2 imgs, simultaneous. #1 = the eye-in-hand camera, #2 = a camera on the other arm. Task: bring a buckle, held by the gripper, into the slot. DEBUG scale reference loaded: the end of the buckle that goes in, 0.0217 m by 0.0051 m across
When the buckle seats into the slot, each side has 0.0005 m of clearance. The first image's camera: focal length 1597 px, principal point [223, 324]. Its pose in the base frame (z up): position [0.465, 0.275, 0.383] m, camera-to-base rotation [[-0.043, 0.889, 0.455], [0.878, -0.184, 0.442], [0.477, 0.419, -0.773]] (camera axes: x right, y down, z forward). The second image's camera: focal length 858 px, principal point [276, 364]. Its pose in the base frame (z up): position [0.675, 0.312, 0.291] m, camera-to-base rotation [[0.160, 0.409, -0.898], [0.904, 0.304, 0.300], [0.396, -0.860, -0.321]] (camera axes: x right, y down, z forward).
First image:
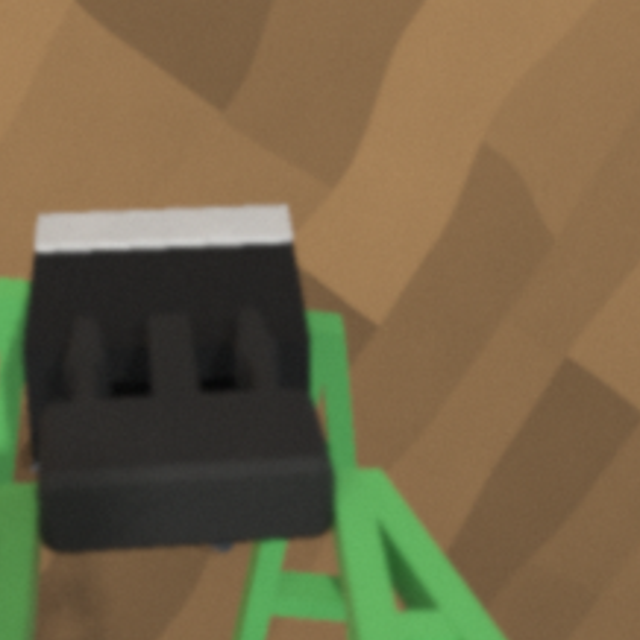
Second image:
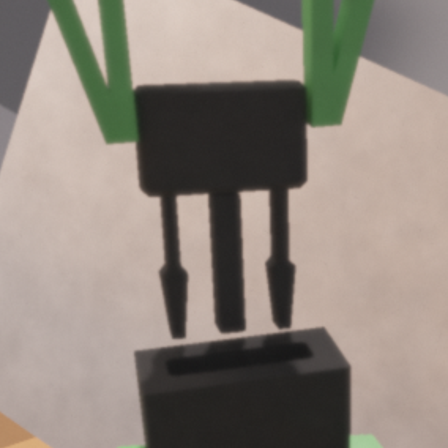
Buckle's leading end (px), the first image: [168, 334]
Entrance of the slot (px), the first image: [169, 403]
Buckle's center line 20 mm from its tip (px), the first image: [177, 416]
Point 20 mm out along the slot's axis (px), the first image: [172, 510]
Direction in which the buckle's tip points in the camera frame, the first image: [-0.07, -0.39, 0.92]
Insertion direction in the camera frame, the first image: [-0.04, -0.50, 0.87]
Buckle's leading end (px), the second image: [230, 329]
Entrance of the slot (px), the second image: [239, 358]
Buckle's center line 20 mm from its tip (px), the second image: [224, 207]
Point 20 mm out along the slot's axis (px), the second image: [232, 235]
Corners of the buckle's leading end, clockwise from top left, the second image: [169, 330], [284, 319], [291, 328], [172, 339]
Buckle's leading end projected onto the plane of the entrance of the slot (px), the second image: [230, 333]
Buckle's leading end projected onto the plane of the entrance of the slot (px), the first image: [168, 330]
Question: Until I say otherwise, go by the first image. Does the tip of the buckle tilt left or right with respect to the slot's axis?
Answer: Left
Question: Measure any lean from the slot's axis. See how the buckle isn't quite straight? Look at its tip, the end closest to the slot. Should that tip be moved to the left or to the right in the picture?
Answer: Right
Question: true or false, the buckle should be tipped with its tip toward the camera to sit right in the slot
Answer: true
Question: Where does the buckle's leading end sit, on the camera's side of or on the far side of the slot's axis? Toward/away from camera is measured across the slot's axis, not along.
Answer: Camera's side
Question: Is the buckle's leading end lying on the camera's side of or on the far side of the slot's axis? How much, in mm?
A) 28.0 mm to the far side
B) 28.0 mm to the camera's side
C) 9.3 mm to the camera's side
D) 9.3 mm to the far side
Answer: C
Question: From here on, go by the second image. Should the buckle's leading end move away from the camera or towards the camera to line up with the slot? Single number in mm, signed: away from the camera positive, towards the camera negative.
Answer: -9.3
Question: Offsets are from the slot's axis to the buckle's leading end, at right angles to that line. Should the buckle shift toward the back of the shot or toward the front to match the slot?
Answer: Toward the front
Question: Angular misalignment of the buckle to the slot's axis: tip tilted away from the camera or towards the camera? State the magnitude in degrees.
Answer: 7.1° towards
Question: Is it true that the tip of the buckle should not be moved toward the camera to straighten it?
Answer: Yes
